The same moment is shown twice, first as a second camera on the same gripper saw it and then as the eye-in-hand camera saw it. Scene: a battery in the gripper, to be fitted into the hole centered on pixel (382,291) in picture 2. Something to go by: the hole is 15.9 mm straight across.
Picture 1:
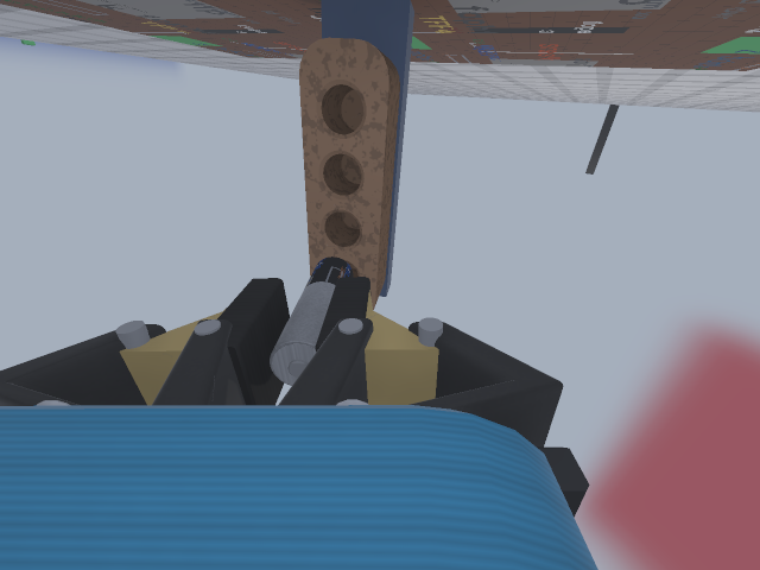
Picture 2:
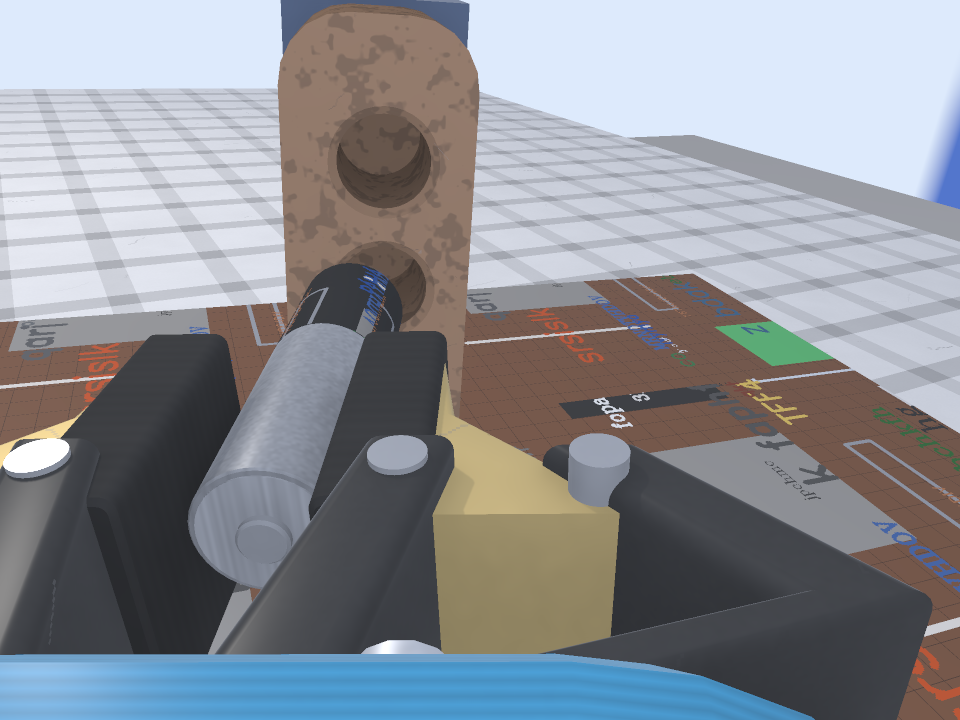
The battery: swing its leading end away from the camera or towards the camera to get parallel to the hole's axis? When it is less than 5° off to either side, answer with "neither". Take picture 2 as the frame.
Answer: neither

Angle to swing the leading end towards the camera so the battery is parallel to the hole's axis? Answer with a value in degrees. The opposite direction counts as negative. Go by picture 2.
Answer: -1

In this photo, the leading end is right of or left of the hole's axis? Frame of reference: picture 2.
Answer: Left

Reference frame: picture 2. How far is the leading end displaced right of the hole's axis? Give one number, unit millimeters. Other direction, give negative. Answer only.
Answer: -4.7

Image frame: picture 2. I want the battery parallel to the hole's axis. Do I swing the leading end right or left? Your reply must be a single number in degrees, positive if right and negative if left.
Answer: -9

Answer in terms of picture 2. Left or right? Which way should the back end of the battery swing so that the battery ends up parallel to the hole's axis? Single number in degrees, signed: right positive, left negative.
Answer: 9

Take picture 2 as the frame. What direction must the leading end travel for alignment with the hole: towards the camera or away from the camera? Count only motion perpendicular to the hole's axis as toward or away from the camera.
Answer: Away
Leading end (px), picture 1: (334, 274)
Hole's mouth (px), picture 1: (341, 230)
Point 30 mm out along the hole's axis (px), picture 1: (316, 258)
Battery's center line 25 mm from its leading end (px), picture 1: (321, 309)
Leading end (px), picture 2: (353, 308)
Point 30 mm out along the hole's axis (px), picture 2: (389, 366)
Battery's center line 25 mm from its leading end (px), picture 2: (320, 394)
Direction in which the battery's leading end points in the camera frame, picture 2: [0.02, -0.47, 0.88]
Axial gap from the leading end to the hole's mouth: 25.9 mm
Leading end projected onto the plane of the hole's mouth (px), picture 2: (353, 251)
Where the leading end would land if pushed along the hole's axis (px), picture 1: (352, 248)

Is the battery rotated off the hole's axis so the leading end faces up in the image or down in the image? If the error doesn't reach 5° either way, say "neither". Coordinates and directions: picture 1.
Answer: neither
